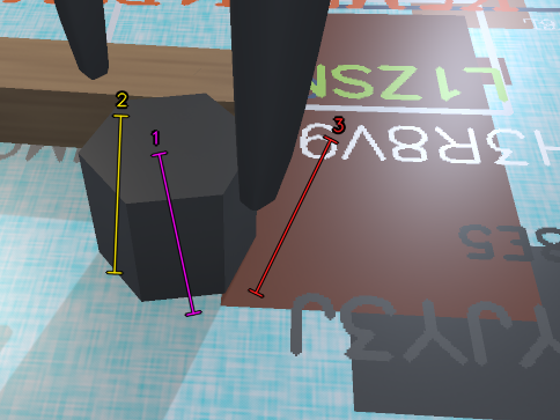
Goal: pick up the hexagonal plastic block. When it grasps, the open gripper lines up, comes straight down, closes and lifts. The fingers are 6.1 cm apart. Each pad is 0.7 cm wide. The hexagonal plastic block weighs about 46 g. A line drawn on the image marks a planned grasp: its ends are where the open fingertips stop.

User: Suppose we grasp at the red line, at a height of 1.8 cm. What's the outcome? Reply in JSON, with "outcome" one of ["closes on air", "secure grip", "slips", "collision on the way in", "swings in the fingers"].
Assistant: {"outcome": "closes on air"}
